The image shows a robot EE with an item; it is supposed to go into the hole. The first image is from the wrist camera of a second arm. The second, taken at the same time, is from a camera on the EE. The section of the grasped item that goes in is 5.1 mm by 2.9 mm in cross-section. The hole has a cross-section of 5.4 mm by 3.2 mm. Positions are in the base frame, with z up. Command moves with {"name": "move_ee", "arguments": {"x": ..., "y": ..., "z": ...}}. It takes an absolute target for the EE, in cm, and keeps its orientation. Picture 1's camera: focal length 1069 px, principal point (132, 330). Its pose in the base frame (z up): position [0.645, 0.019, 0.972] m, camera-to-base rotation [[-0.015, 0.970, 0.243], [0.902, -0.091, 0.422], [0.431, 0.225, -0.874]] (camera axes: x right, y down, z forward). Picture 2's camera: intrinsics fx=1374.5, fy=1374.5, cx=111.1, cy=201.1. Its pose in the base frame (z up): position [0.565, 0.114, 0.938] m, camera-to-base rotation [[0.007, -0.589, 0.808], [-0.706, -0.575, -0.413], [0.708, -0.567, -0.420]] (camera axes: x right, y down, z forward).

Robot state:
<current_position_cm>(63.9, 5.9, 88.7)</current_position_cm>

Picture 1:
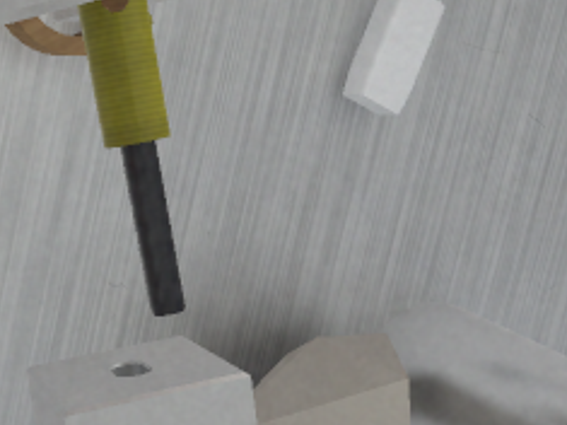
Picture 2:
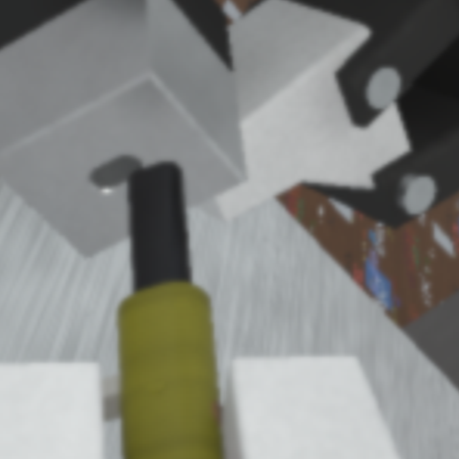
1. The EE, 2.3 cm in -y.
{"name": "move_ee", "arguments": {"x": 63.9, "y": 3.6, "z": 88.7}}
